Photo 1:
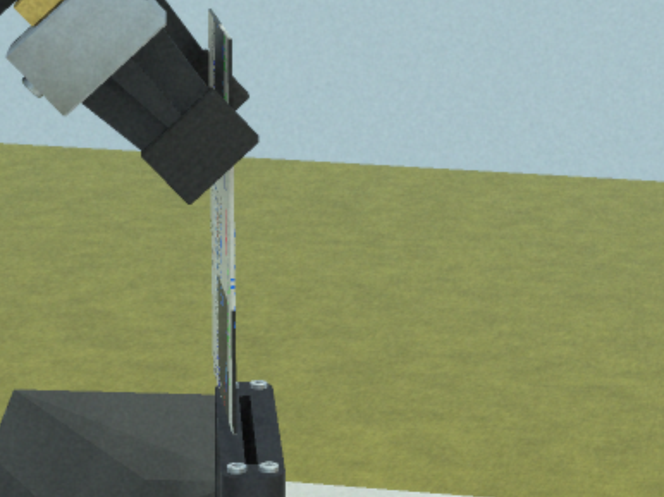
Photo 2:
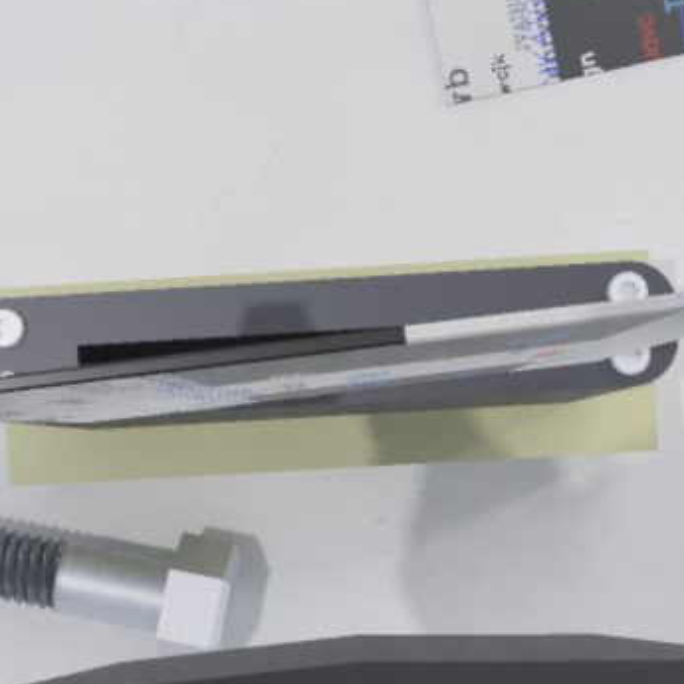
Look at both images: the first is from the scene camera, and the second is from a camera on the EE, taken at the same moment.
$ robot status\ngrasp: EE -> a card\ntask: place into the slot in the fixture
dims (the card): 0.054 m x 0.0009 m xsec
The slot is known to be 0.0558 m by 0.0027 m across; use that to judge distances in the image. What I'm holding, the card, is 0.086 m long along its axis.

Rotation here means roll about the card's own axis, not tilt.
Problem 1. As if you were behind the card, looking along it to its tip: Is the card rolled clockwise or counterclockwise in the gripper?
Counterclockwise
